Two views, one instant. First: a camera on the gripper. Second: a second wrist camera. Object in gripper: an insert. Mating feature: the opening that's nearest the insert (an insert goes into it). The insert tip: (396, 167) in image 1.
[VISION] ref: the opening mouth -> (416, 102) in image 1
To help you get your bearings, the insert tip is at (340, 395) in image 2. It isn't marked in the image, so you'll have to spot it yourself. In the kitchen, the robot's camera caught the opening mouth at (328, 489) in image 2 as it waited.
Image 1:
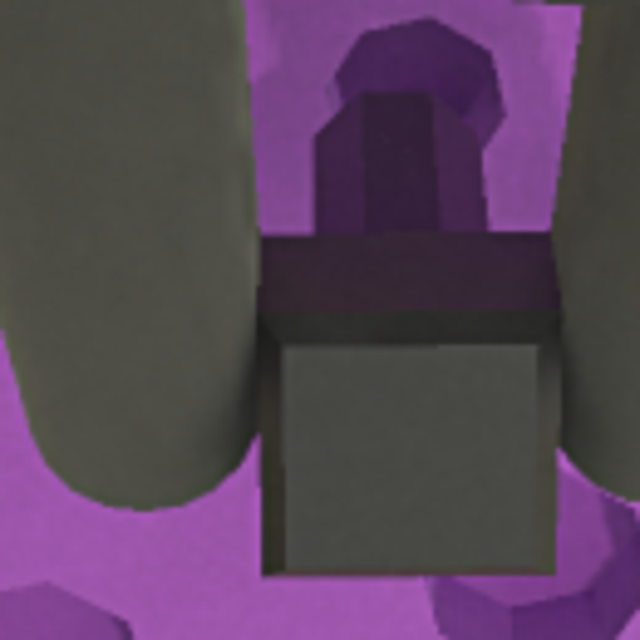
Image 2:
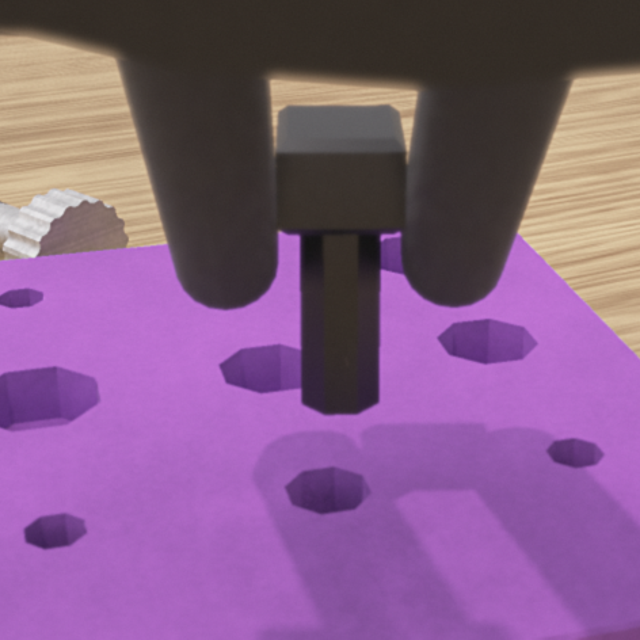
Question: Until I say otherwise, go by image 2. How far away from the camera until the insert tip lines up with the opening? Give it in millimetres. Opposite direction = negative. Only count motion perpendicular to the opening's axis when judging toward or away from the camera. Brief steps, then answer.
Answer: Image 2: tip at (340, 395), opening at (328, 489)
Image 1: tip at (396, 167), opening at (416, 102)
Let g be the gap along the axis, d the offset away from image 2's camera, and s the offset to the right in image 2
s ≈ 1.3 mm
In image 2 it looks 9.3 mm out along the axis: 0.84 g + 0.54 d = 9.3
In image 1 it looks 3.0 mm out along the axis: 0.37 g + 0.93 d - 0.07 s = 3.0
Solving: g = 12.0 mm, d = -1.5 mm
=> 1.5
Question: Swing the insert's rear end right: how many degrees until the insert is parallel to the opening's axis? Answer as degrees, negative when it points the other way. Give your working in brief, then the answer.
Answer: Tip at (340, 395)
20 mm back along its center line: (340, 211)
If it were straight, that would be at (340, 211)
The difference has a component of 0.0 px left
At about 10.5 px/mm, that's 0.0 / 10.5 = 0.0 mm
Its rear end leans asin(0.0 / 20) = 0° that way
=> 0
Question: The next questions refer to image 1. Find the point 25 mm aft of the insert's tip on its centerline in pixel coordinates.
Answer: (407, 411)
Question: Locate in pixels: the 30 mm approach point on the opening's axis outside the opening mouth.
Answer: (433, 367)
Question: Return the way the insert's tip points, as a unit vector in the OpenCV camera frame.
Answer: [-0.05, -0.45, 0.89]
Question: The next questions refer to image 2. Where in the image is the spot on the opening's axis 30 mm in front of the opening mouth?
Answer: (326, 226)
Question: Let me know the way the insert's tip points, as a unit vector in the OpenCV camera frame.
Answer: [-0.01, 0.92, 0.40]
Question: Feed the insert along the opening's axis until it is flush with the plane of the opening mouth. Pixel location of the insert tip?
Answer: (340, 498)
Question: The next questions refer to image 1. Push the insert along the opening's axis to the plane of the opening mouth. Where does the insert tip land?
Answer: (391, 72)
